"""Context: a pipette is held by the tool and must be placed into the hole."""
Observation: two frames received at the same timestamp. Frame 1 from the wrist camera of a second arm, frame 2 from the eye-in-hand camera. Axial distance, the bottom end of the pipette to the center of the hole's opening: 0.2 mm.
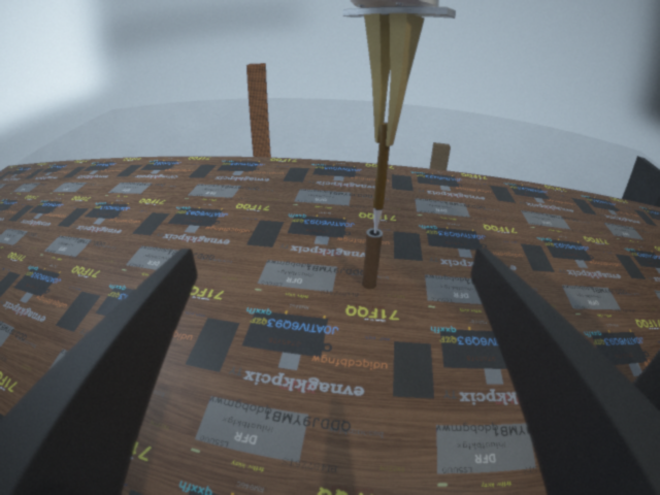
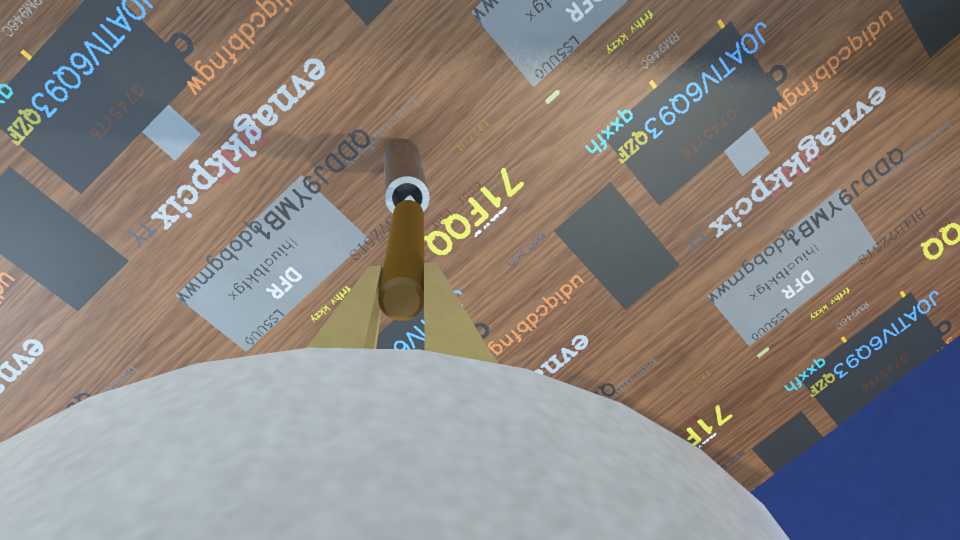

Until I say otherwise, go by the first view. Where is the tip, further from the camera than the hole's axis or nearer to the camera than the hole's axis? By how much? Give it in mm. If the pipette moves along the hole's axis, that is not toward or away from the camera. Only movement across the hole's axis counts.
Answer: 0 mm
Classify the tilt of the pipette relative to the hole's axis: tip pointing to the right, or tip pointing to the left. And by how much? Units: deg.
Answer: 0.5 degrees left
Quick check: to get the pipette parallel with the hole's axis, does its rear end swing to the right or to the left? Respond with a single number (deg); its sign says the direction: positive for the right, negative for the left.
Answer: -0.5
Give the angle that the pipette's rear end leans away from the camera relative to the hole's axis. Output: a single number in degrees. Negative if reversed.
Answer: 5.3
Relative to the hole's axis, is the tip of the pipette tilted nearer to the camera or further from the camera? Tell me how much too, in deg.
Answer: 5.3 degrees nearer
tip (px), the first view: (375, 232)
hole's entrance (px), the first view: (374, 232)
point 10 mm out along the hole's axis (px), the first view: (375, 223)
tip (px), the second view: (409, 197)
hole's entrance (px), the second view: (407, 197)
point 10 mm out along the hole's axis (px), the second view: (408, 206)
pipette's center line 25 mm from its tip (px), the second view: (408, 215)
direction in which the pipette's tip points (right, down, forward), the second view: [-0.08, -0.30, 0.95]
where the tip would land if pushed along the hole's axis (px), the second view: (409, 197)
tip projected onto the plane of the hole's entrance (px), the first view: (375, 233)
